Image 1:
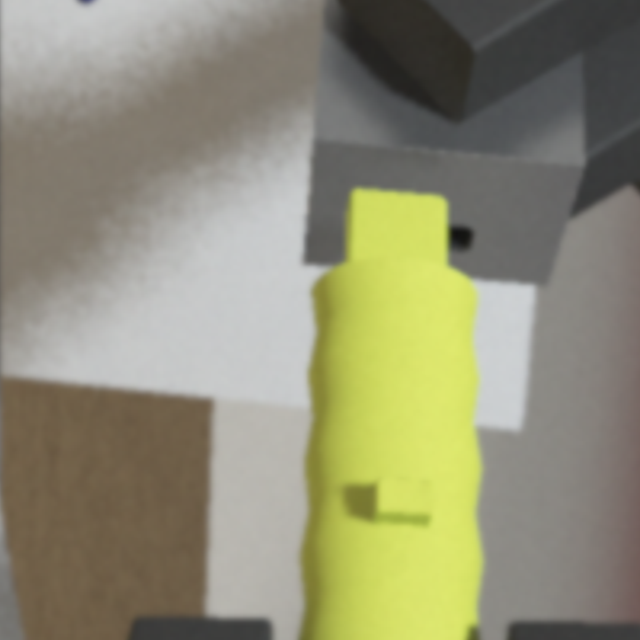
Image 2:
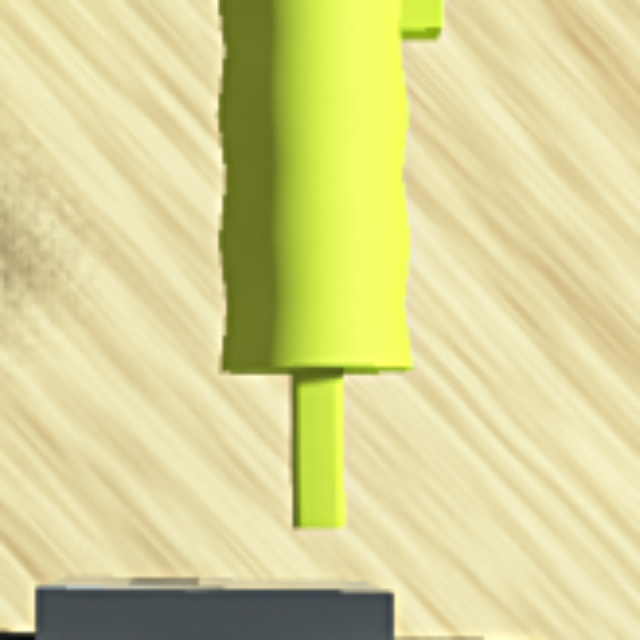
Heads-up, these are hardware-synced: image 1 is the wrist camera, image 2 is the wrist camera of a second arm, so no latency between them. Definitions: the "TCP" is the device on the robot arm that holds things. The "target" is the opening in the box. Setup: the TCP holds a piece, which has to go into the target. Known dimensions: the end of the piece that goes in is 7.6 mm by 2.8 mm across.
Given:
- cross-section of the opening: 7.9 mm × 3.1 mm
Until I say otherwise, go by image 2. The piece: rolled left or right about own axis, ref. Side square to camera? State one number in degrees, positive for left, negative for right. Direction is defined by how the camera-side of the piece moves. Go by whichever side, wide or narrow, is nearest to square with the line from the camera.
0
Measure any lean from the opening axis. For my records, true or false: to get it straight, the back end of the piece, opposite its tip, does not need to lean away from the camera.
False
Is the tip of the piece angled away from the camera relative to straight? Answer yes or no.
yes
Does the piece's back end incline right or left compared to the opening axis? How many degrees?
Left, 1 deg
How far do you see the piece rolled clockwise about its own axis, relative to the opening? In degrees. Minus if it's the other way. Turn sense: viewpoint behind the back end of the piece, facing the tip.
2
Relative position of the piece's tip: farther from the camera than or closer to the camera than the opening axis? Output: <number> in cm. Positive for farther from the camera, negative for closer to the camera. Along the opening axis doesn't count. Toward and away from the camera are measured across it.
0.30
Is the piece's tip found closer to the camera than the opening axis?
No
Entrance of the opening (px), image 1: (422, 235)
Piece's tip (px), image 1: (396, 202)
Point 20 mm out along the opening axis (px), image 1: (414, 446)
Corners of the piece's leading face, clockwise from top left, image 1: (349, 188), (447, 196), (441, 217), (345, 208)
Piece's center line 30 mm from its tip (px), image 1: (390, 557)
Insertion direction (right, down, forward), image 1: [0.03, -0.85, 0.53]
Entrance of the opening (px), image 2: (165, 581)
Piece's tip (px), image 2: (317, 527)
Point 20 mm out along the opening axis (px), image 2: (172, 212)
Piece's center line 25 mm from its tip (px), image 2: (312, 79)
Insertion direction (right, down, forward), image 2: [-0.02, 0.99, -0.12]
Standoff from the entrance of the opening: 0.30 cm
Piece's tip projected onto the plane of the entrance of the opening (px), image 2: (317, 582)
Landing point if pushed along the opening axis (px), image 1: (397, 171)
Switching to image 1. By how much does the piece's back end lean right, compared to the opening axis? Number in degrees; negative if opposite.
2
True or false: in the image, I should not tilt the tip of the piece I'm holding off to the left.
True
